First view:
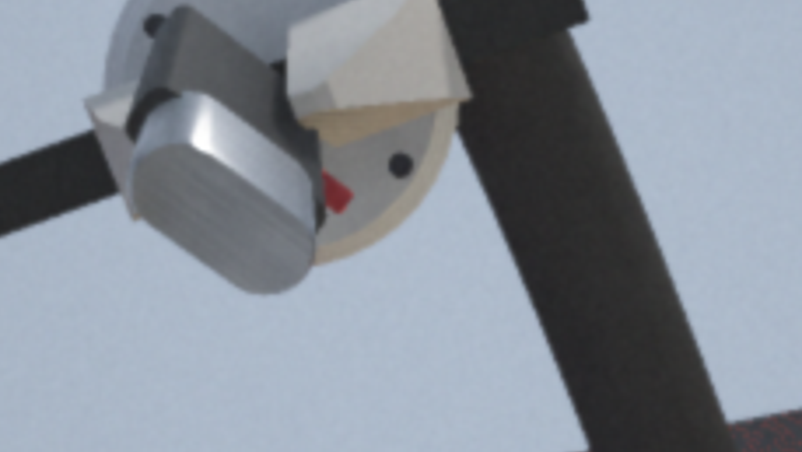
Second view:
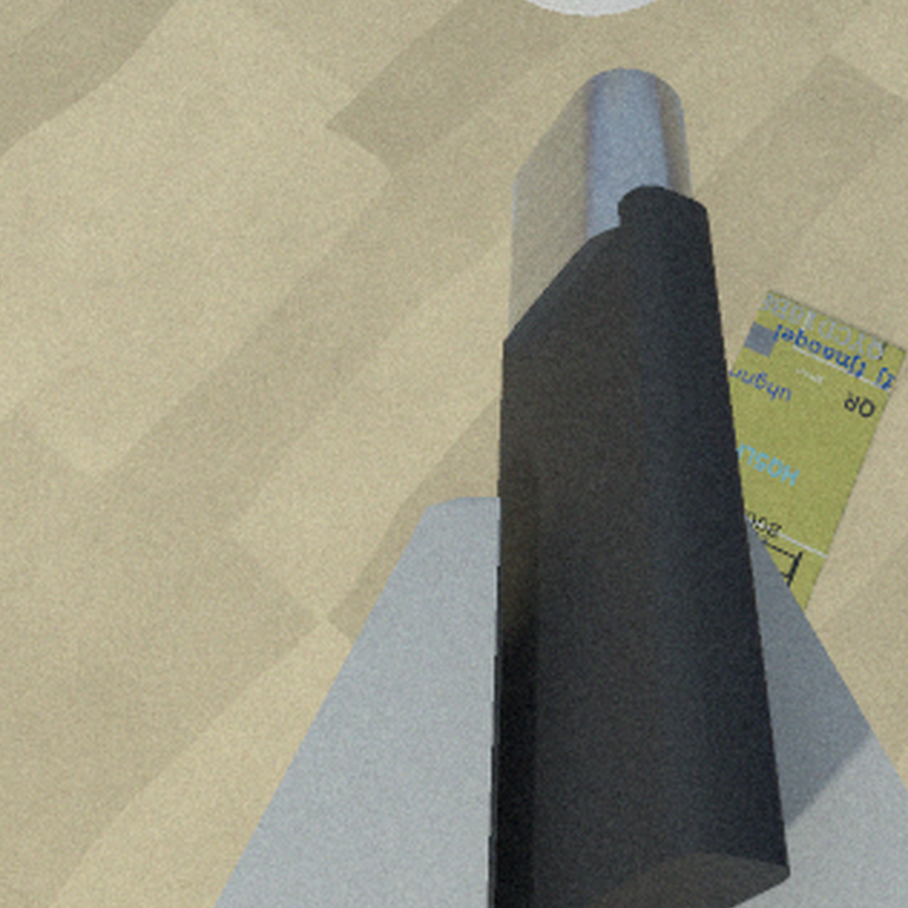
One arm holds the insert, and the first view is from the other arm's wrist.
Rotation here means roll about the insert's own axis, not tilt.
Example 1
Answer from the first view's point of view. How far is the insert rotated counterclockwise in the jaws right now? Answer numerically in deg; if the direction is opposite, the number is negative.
31
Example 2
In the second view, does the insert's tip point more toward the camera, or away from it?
away
